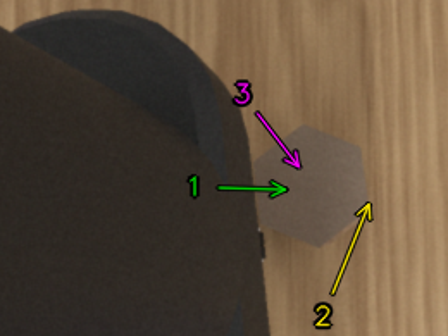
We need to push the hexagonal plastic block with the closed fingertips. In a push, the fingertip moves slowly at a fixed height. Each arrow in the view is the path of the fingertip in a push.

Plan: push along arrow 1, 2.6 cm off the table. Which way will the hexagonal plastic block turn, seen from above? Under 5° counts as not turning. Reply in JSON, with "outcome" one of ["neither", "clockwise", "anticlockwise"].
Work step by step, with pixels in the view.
The push goes from (218, 187) to (285, 189).
In the view, it goes mostly right.
The center of mass is at (316, 190).
The push's line passes through the center of mass.
Pushing right, through the center of mass, slides it with almost no turn.
Answer: {"outcome": "neither"}
